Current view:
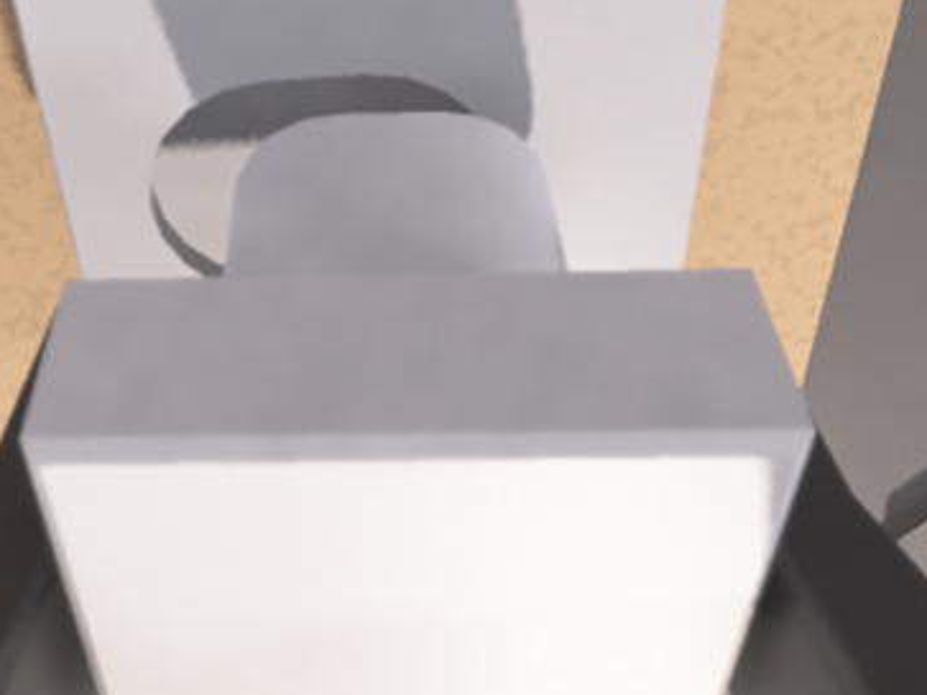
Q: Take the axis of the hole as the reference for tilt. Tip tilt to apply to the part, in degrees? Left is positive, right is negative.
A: +2.7°
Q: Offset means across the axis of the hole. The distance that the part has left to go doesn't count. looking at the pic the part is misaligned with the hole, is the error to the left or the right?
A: to the right
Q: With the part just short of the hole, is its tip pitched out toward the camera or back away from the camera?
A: Out toward the camera
